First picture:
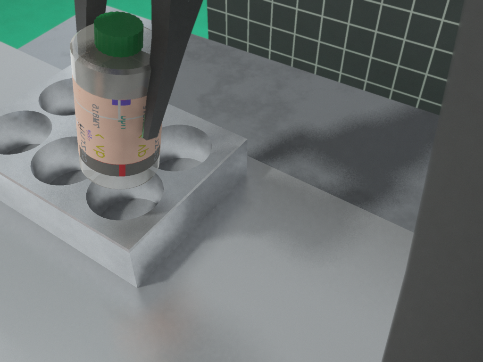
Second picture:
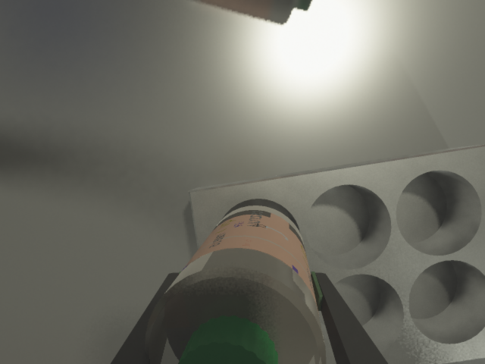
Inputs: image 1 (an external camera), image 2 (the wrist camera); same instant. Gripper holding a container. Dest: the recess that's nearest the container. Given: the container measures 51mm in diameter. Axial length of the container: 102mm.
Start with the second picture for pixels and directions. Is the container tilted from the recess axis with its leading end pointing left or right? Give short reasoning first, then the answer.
Leading end at (256, 251)
50 mm back along its center line: (246, 293)
If it were straight, that would be at (262, 282)
The difference has a component of 15.0 px left
At about 2.57 px/mm, that's 15.0 / 2.57 = 5.8 mm
Its tail end leans asin(5.8 / 50) = 7° that way, so its leading end points right
Final answer: Right

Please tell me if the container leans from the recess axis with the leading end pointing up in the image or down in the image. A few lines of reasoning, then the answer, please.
Leading end at (256, 251)
50 mm back along its center line: (246, 293)
If it were straight, that would be at (262, 282)
The difference has a component of 11.2 px down in the image
At about 2.54 px/mm, that's 11.2 / 2.54 = 4.4 mm
Its tail end leans asin(4.4 / 50) = 5° that way, so its leading end points up in the image
Final answer: Up

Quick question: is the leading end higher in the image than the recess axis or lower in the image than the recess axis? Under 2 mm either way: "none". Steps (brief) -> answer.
Leading end at (256, 251), recess at (258, 241)
Gap along the axis ≈ 29.2 mm
Pushed straight in, it lands at (254, 240)
Its miss has a component of 1.2 px up in the image
Scale that way ≈ 1.59 px/mm
Offset = 1.2 / 1.59 = 0.8 mm
Final answer: none
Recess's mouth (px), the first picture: (125, 191)
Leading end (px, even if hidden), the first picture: (120, 162)
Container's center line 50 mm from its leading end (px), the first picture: (119, 102)
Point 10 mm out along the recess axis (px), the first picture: (123, 181)
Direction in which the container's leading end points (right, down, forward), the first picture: [-0.15, 0.69, 0.71]
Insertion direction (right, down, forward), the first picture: [-0.01, 0.71, 0.71]
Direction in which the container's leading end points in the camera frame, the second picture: [0.12, -0.12, 0.99]
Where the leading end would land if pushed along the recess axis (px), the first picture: (126, 193)

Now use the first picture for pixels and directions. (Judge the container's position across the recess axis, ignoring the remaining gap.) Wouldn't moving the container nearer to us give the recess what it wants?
No

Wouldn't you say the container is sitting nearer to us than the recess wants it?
Yes
